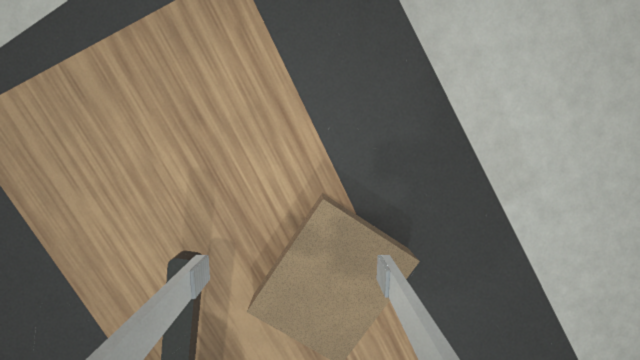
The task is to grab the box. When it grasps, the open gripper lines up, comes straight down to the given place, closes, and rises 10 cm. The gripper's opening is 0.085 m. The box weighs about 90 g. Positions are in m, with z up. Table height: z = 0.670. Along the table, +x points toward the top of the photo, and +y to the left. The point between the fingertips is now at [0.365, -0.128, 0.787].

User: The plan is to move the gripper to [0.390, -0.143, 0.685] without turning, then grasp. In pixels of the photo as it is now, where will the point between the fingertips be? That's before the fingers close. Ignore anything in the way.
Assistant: [319, 184]

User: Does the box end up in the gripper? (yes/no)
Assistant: no

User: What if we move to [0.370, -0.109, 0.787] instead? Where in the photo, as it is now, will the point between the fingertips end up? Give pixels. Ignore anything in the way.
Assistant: [254, 258]

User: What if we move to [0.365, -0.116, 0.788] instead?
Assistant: [268, 269]
